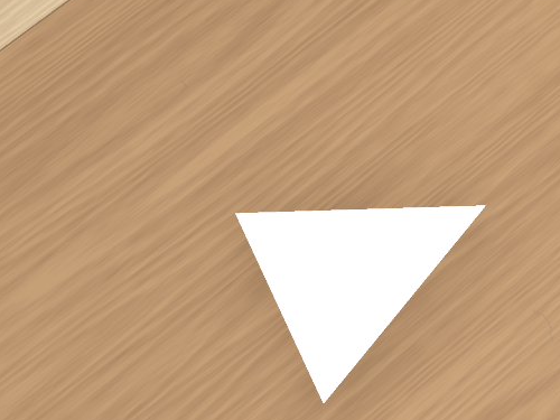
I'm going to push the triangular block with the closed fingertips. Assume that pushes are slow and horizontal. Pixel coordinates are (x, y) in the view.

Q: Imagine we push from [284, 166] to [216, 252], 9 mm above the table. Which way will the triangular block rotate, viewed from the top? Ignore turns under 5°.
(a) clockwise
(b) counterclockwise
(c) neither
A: b
